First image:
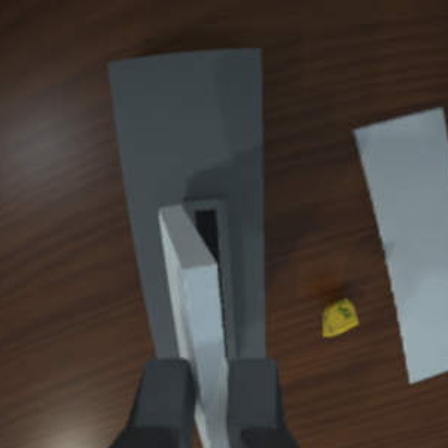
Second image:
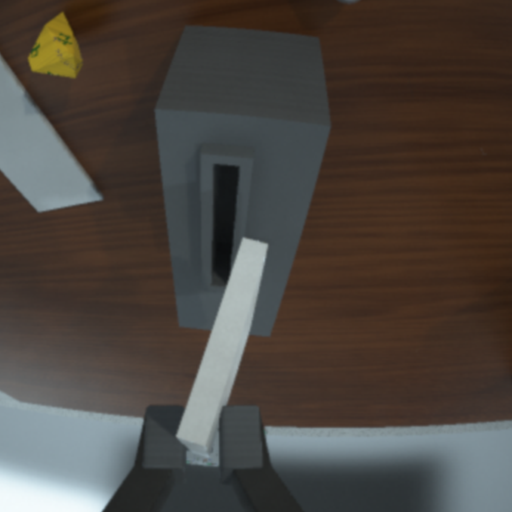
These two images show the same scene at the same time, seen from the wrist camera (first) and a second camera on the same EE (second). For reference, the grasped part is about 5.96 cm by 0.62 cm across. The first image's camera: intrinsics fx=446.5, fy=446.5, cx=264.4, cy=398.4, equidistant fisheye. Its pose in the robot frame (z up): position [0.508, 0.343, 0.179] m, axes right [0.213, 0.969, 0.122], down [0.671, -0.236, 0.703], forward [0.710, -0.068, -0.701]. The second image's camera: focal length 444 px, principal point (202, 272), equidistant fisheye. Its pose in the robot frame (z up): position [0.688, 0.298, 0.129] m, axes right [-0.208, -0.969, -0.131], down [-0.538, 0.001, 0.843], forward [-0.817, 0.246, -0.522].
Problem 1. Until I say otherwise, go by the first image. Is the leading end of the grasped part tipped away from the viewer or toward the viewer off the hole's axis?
Away
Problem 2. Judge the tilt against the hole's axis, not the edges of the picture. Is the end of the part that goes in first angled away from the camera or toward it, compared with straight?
away
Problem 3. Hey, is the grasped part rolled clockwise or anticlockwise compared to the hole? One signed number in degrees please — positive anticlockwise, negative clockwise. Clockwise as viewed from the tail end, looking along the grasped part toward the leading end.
0
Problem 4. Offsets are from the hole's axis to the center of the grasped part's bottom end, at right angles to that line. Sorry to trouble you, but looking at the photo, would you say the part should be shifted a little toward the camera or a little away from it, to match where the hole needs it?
away
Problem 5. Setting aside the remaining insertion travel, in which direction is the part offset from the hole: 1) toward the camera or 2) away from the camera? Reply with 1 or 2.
1
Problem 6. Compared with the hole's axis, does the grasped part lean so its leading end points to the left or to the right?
Left
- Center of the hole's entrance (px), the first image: (212, 293)
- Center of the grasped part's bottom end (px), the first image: (181, 301)
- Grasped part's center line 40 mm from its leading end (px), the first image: (207, 376)
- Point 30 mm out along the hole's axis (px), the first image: (216, 349)
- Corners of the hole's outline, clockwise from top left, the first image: (194, 211), (216, 209), (227, 360), (210, 362)
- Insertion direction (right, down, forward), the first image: [-0.12, -0.70, 0.70]
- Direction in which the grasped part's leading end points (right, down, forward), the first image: [-0.30, -0.60, 0.74]
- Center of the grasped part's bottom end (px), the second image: (247, 291)
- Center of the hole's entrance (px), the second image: (222, 236)
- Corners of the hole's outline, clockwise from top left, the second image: (213, 164), (239, 166), (228, 287), (210, 285)
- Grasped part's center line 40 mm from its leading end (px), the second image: (206, 421)
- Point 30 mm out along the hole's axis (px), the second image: (210, 327)
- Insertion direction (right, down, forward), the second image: [0.13, -0.84, 0.52]
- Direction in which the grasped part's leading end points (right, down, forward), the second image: [0.31, -0.86, 0.41]
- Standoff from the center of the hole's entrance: 14.0 mm
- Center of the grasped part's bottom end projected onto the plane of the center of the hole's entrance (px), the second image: (251, 252)
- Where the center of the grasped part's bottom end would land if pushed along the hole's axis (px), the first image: (183, 279)
